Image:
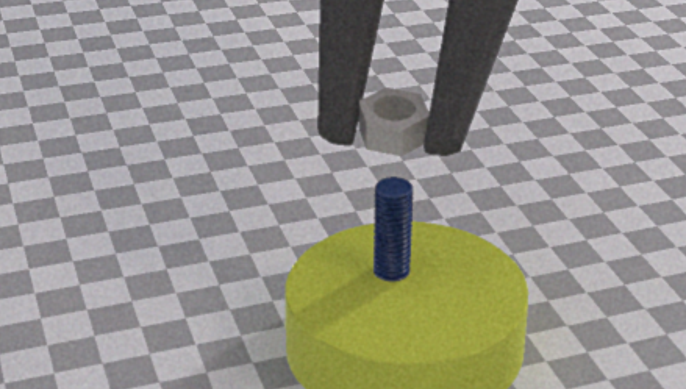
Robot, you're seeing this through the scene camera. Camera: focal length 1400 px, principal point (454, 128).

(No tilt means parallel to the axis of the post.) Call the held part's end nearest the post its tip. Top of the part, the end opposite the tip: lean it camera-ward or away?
Away
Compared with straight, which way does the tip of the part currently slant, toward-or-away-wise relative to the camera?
Away from the camera
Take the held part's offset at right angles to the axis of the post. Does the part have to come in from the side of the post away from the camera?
Yes
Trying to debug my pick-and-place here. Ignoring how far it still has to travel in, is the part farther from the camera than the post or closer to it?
Farther
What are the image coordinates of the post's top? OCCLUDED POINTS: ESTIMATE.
(394, 186)
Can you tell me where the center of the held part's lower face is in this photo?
(393, 135)
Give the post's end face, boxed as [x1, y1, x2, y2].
[375, 176, 412, 196]
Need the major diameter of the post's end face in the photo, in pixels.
38
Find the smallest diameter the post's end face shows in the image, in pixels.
20
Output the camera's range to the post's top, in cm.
28.4 cm
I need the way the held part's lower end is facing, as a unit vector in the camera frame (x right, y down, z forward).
[-0.05, 0.81, 0.59]
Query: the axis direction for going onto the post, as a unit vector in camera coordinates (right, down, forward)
[-0.05, 0.87, 0.49]
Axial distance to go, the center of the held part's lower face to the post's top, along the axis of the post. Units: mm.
10 mm
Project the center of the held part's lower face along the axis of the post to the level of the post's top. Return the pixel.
(392, 178)
